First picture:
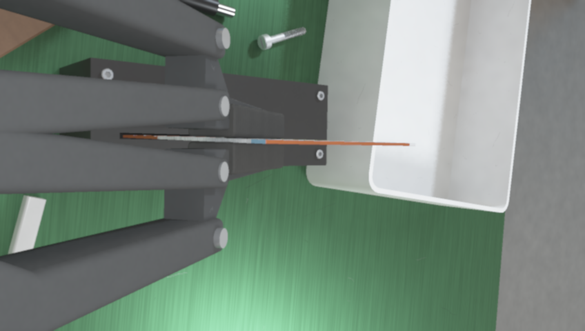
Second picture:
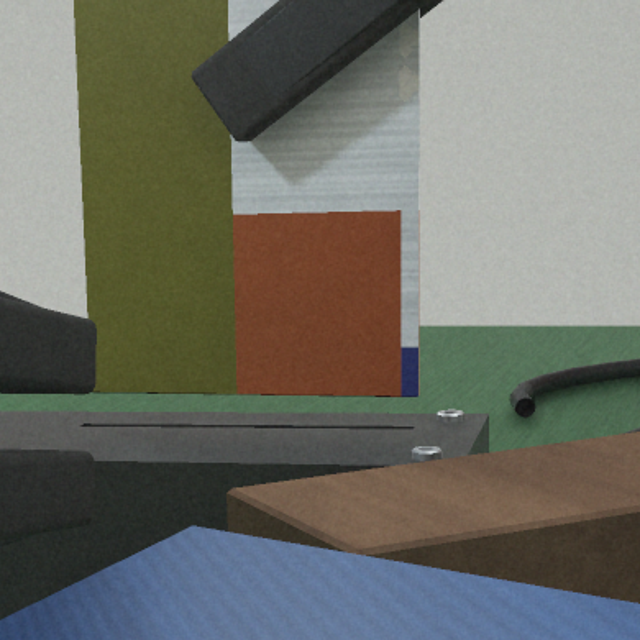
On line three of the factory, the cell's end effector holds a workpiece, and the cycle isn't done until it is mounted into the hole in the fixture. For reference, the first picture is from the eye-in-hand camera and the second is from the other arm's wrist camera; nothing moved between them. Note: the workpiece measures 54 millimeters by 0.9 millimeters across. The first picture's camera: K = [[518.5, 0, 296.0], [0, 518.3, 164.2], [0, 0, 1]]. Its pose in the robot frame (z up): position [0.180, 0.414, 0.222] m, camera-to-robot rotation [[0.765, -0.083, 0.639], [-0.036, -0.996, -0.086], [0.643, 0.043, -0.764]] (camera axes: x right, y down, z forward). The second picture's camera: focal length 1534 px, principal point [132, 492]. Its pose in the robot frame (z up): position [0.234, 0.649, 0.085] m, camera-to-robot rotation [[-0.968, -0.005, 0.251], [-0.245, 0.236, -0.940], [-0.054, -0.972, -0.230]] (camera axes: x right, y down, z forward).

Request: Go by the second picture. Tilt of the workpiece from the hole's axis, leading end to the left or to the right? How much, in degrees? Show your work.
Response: Leading end at [249, 394]
50 mm back along its center line: [242, 73]
If it were straight, that would be at [237, 73]
The difference has a component of 5.1 px to the right
At about 6.53 px/mm, that's 5.1 / 6.53 = 0.8 mm
Its rear end leans asin(0.8 / 50) = 1° that way, so its leading end points to the left
Answer: left, 1 deg
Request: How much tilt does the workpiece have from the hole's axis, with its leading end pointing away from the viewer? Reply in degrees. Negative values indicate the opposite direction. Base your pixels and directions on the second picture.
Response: -1
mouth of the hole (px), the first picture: [188, 137]
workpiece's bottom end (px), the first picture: [191, 137]
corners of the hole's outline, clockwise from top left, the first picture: [120, 132], [246, 136], [246, 141], [120, 138]
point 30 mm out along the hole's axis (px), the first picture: [229, 137]
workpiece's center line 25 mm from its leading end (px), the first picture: [225, 139]
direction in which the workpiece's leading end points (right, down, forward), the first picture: [-0.63, -0.06, 0.77]
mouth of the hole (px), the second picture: [242, 426]
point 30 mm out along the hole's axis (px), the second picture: [234, 239]
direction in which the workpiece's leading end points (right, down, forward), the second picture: [0.04, 0.97, 0.22]
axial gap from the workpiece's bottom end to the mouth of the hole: 5.2 mm
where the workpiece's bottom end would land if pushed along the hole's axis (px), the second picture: [250, 426]
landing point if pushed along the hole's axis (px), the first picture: [185, 137]
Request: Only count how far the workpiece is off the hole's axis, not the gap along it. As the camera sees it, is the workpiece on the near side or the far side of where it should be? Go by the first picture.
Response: the near side
